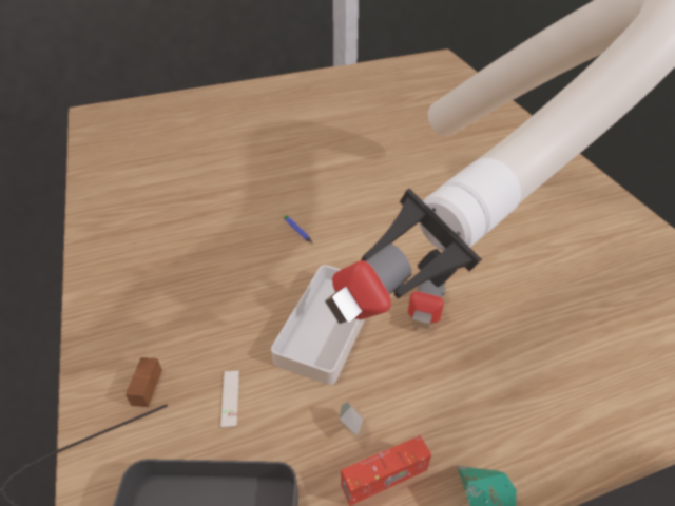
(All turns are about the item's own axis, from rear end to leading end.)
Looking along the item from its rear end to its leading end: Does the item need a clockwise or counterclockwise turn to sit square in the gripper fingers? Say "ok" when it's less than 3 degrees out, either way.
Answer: clockwise
